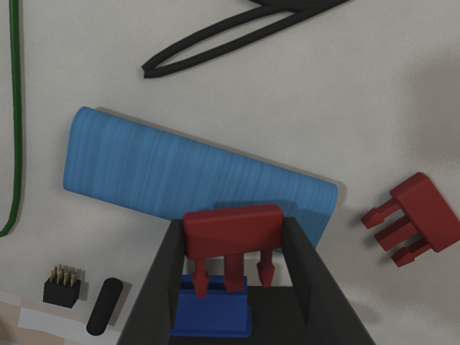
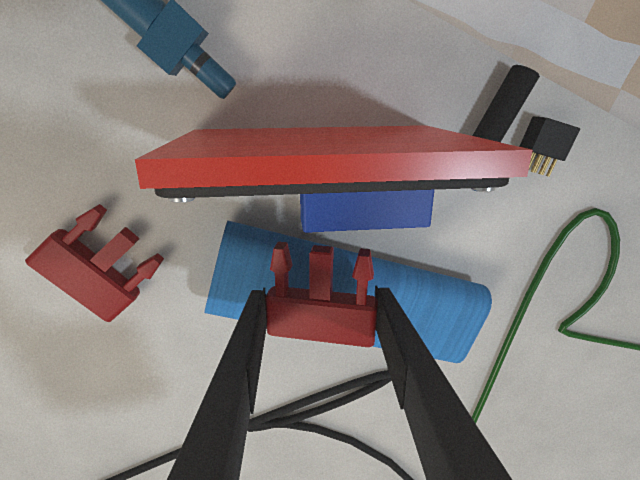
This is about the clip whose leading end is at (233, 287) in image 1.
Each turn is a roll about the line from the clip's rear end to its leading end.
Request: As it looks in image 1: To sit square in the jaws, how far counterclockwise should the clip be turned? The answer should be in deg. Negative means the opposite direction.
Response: -12
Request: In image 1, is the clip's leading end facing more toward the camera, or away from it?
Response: away
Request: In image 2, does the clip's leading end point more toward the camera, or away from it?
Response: toward
